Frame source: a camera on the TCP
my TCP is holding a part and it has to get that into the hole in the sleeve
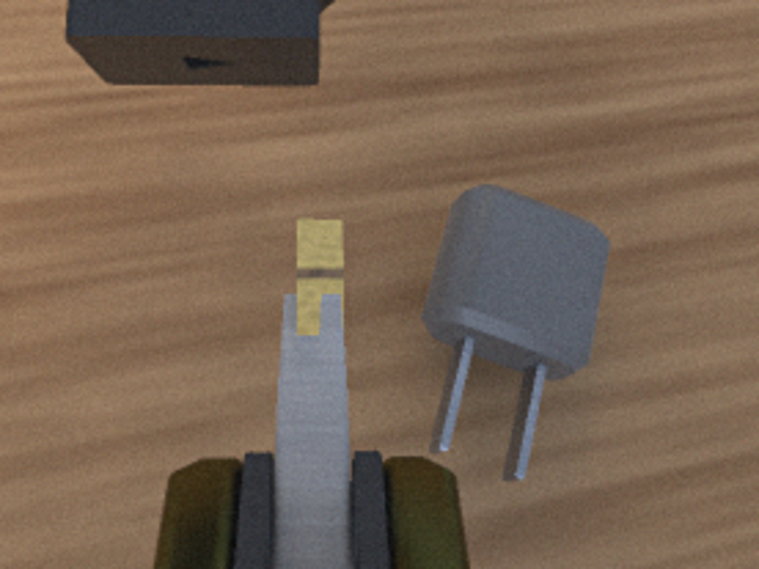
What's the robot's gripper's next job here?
Move the part 9.4 mm to the left and 4.2 mm further from the camera. Then guide it straight in.
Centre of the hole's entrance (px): (203, 63)
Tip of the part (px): (312, 220)
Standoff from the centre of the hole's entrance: 13.6 mm
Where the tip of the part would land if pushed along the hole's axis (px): (314, 54)
